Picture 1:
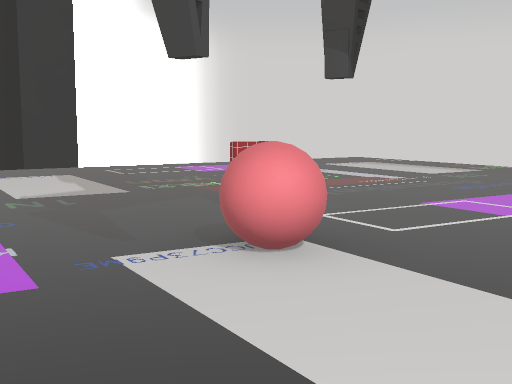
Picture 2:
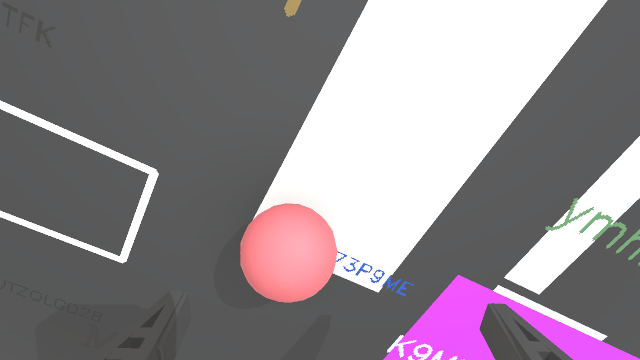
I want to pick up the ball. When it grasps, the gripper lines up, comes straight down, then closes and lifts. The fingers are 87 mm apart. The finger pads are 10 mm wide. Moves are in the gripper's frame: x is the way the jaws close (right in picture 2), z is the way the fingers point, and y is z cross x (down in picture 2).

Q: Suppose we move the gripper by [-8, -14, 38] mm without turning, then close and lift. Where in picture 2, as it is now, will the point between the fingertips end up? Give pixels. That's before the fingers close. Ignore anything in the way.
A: [314, 205]

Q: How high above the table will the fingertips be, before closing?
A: 28 mm

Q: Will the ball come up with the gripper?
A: No.
